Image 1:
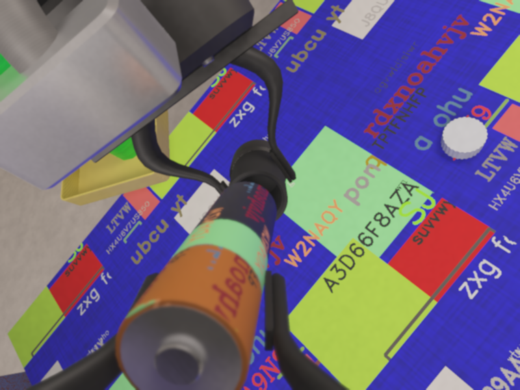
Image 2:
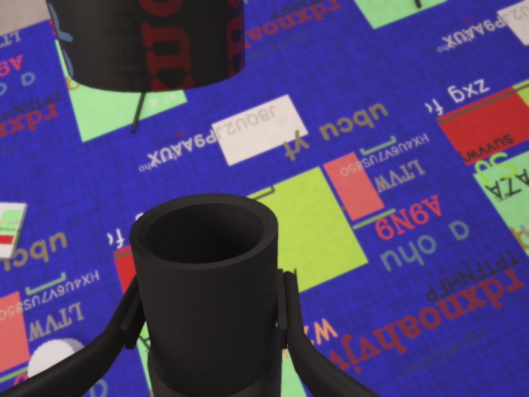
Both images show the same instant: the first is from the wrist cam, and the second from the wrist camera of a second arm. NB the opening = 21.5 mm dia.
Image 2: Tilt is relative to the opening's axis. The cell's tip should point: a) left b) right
a
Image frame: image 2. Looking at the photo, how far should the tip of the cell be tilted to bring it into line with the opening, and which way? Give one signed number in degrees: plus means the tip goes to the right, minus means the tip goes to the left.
-2°
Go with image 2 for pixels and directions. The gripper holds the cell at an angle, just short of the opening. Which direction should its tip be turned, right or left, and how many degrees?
Left, 2 degrees
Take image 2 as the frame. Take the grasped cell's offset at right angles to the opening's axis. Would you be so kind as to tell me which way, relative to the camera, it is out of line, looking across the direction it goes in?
Toward the camera
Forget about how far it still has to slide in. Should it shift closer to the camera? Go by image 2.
No
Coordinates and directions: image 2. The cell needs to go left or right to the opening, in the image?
Right
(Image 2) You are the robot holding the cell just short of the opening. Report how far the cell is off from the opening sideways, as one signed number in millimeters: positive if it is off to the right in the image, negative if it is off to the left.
-4 mm
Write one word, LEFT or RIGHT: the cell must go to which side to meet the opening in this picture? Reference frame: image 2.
RIGHT
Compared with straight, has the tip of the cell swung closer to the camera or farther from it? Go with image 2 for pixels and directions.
farther
